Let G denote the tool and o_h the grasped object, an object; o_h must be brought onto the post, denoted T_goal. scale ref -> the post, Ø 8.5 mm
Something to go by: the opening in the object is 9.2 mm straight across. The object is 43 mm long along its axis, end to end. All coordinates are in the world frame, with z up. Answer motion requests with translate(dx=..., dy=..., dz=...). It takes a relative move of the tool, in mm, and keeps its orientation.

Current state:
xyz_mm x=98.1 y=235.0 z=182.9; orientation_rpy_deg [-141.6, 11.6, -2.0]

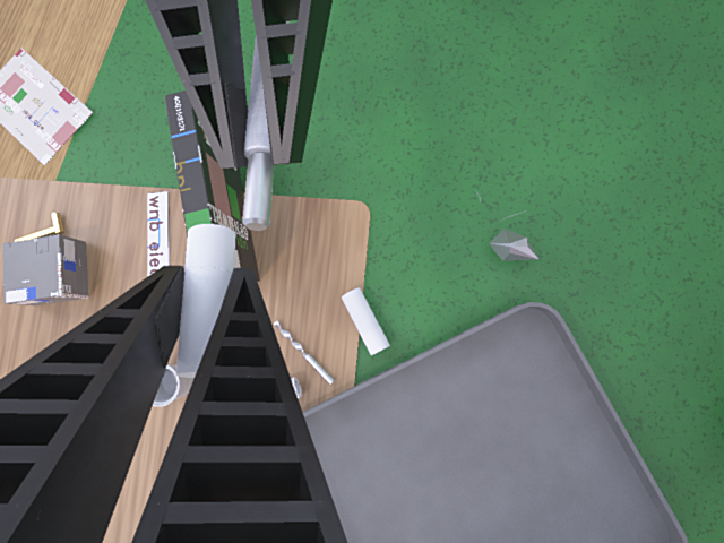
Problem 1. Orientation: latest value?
[-141.6, 11.6, -2.0]

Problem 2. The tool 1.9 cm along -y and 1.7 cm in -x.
translate(dx=-17.0, dy=-19.0, dz=0.0)
